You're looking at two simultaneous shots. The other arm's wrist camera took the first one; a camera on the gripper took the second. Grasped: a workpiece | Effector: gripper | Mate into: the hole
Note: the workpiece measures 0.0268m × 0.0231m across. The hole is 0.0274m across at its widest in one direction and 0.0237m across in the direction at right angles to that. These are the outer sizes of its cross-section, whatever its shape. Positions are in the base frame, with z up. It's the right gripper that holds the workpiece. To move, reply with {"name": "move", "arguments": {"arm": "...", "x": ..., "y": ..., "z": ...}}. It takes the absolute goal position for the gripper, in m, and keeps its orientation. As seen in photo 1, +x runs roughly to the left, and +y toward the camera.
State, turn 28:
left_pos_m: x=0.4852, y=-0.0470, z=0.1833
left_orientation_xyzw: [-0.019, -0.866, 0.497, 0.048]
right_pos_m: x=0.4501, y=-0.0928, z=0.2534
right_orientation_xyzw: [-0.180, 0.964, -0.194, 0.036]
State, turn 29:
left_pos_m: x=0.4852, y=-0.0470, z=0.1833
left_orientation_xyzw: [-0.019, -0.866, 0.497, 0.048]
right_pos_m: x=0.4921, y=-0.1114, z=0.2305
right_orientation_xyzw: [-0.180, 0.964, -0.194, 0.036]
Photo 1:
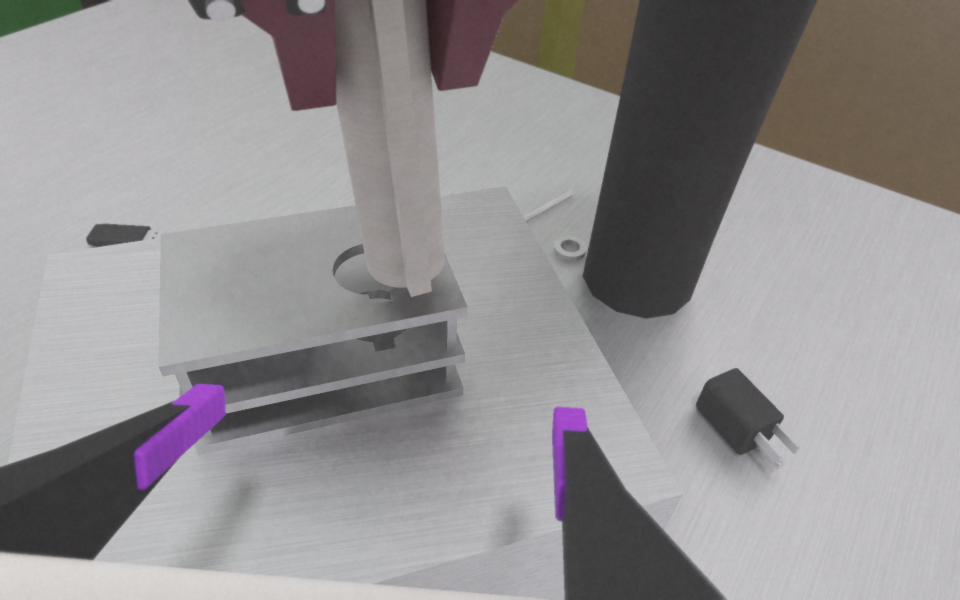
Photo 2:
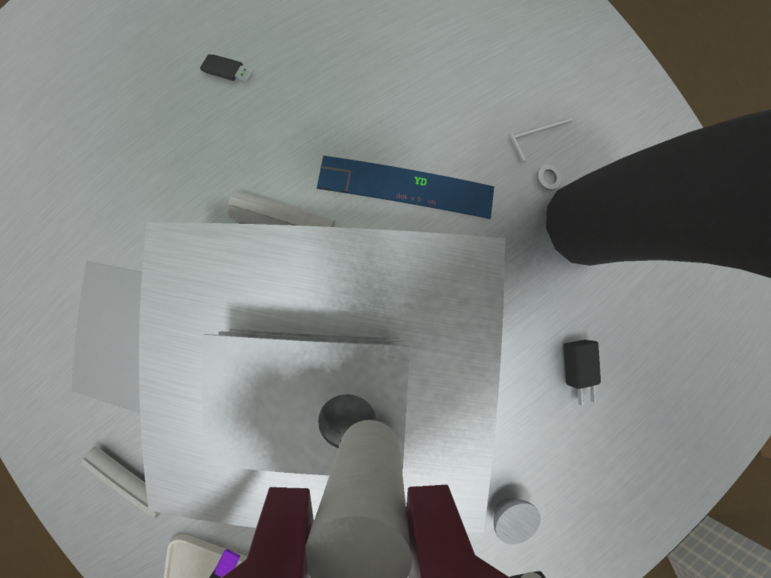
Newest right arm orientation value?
[-0.180, 0.964, -0.194, 0.036]
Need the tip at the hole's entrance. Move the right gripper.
{"name": "move", "arguments": {"arm": "right", "x": 0.5033, "y": -0.1161, "z": 0.2226}}
